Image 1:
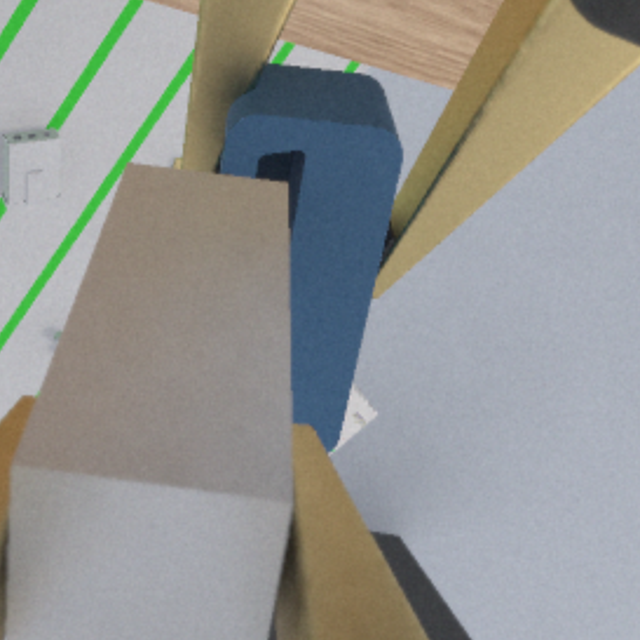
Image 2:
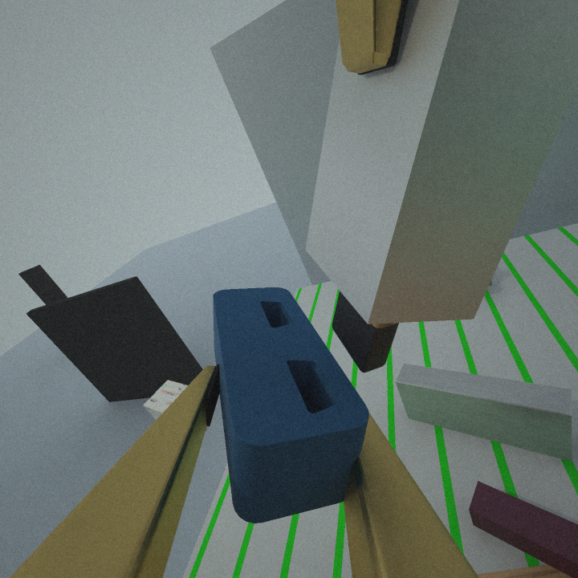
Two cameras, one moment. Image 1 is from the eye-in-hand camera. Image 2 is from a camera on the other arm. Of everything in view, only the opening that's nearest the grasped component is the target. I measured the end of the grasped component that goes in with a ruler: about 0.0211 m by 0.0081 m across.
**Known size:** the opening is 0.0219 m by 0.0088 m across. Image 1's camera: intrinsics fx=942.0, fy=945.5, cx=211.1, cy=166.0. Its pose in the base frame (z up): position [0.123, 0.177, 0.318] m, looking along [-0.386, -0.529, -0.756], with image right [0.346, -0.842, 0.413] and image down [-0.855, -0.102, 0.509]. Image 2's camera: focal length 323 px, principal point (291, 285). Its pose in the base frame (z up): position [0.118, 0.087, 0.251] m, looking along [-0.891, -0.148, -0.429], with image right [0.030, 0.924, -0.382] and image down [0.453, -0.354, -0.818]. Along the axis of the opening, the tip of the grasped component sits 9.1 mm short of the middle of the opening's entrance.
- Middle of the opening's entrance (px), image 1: (275, 198)
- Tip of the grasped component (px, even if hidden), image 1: (204, 221)
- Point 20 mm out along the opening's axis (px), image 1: (278, 256)
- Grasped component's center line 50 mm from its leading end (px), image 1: (177, 386)
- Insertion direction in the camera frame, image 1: [0.04, -0.47, 0.88]
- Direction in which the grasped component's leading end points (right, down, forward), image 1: [0.07, -0.40, 0.92]
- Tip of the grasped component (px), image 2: (357, 347)
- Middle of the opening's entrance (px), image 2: (311, 382)
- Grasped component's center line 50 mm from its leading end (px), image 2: (410, 156)
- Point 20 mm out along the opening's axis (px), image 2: (319, 318)
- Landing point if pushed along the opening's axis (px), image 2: (352, 373)
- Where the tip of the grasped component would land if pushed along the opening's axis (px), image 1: (206, 196)

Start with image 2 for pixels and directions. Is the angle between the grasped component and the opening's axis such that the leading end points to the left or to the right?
Left

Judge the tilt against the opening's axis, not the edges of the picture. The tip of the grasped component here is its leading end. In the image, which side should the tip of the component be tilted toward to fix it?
Right

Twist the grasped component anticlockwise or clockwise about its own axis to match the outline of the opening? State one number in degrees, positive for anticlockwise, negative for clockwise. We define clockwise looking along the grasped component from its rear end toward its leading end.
0

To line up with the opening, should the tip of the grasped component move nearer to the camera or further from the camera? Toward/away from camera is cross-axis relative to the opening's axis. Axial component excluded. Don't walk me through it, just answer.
Nearer

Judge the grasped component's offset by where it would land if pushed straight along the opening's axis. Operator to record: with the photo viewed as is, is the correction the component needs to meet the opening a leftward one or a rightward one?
Leftward

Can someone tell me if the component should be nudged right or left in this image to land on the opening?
It should be nudged left.

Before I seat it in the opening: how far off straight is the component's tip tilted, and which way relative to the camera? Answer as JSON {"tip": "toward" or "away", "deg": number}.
{"tip": "away", "deg": 3}

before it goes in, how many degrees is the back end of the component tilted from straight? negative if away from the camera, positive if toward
+3°
